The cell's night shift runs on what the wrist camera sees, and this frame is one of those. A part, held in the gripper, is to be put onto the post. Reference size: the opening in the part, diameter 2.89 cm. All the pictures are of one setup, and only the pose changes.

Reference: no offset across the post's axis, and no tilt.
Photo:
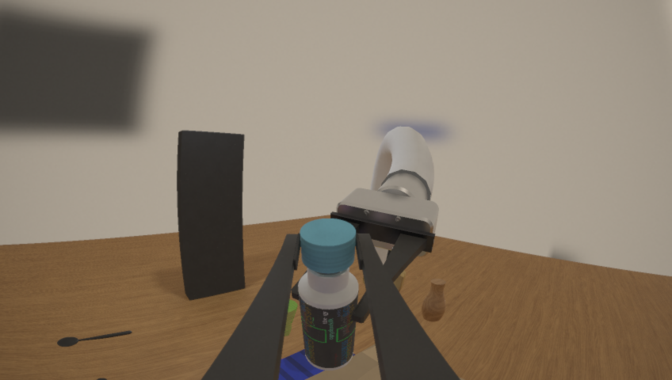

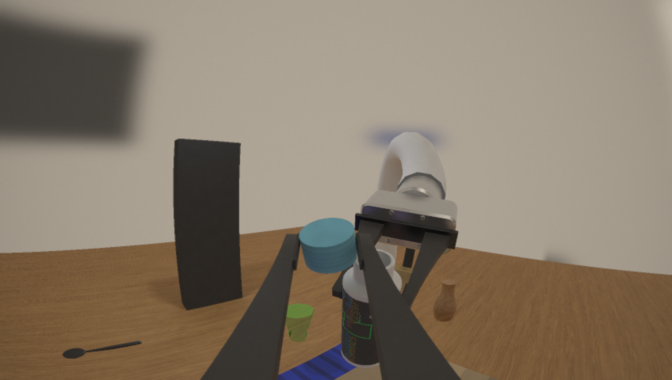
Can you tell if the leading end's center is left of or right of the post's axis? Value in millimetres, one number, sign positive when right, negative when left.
-28.5
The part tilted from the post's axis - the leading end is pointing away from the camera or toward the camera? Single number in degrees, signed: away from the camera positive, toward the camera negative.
3.8
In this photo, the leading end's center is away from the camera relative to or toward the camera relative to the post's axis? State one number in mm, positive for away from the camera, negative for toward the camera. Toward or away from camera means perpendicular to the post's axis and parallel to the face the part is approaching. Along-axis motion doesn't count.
-6.3
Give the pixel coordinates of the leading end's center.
[330, 257]

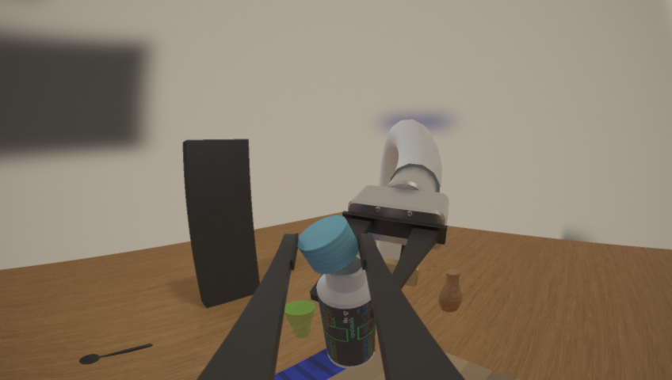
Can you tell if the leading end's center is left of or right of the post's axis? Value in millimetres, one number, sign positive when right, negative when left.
-5.8
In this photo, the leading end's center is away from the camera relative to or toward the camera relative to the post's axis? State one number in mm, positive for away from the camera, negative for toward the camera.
-1.4
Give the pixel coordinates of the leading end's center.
[335, 255]

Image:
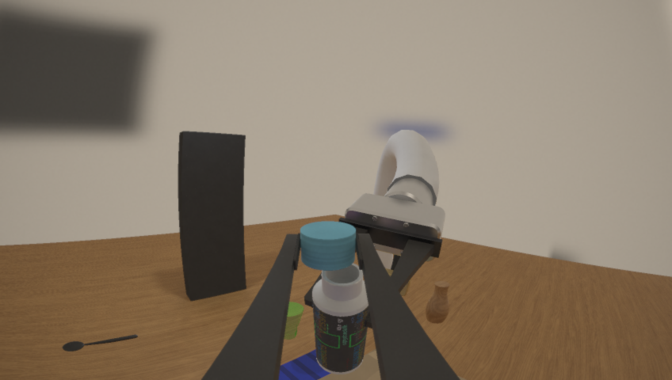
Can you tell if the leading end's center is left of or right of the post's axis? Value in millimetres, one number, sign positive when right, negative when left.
-9.4
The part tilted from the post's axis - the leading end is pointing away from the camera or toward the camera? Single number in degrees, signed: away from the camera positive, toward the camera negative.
-10.2
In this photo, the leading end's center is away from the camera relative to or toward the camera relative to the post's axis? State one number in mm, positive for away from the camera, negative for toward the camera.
-2.6
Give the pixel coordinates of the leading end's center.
[328, 258]

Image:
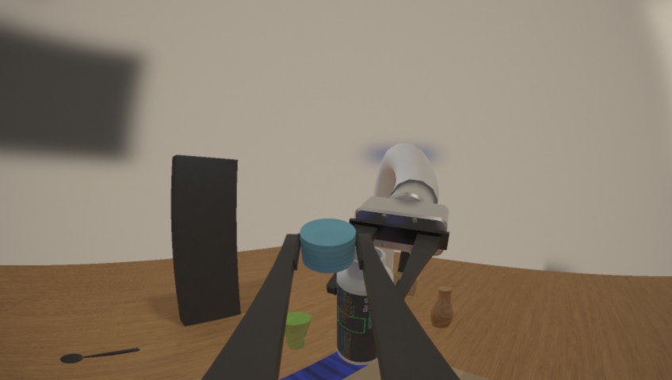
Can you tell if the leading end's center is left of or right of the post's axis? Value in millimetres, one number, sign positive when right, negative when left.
-25.4
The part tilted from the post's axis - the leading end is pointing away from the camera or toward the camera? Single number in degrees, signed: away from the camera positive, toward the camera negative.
5.4
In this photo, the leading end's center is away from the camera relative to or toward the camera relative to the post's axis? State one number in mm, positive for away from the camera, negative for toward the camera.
-15.4
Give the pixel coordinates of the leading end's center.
[328, 257]

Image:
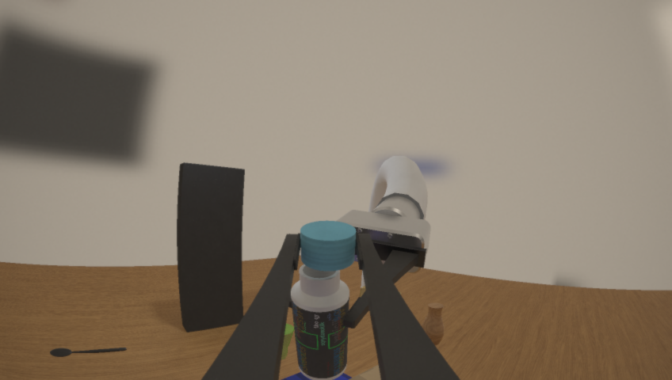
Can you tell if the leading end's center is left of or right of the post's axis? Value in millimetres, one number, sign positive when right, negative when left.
5.5
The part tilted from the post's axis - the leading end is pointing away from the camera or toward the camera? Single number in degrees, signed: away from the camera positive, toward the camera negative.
-0.5
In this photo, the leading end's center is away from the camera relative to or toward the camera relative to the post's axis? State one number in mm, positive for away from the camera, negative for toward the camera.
-8.5
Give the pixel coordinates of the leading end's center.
[327, 258]

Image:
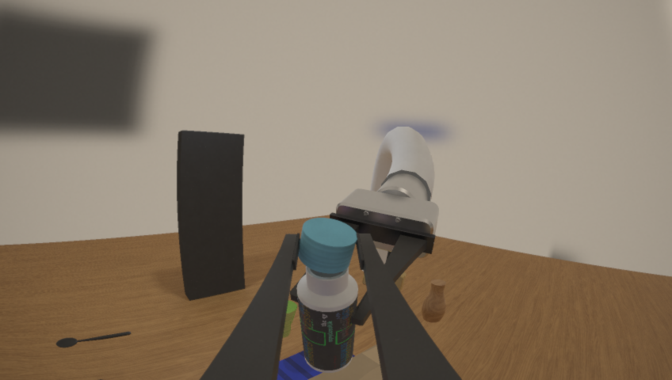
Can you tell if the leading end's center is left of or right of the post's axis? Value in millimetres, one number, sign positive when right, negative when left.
-1.9
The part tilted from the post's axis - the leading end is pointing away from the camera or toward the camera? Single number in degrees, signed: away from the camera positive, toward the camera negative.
0.0
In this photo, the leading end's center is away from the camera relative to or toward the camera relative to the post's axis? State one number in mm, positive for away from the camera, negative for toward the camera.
2.4
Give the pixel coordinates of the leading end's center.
[324, 257]

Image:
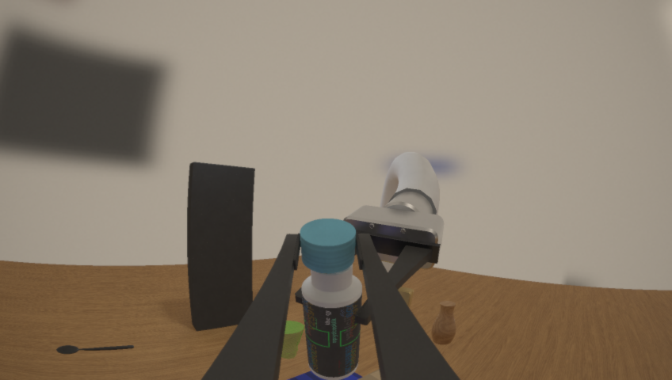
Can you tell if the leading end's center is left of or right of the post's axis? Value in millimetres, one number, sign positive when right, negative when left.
-2.1
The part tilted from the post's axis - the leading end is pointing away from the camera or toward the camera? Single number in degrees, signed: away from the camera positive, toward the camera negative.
7.7
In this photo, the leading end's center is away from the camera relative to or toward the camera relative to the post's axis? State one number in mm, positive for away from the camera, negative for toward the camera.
-2.3
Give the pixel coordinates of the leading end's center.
[328, 257]
